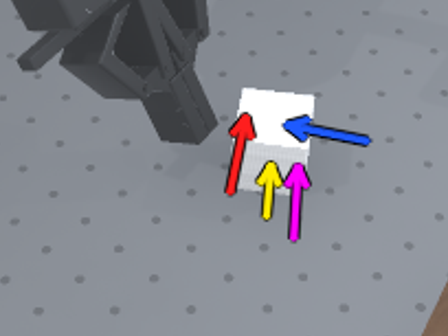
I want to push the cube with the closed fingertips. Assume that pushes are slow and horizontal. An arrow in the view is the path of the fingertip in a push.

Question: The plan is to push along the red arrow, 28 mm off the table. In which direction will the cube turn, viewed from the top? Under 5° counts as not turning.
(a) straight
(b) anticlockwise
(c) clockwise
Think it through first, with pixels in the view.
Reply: The push goes from (230, 191) to (245, 117).
In the view, it goes mostly up.
The center of mass is at (272, 142). Projected to the push's height, it's at (273, 124).
The push's line passes left of the center of mass.
Pushing up, left of the center of mass, turns it clockwise.
Answer: c
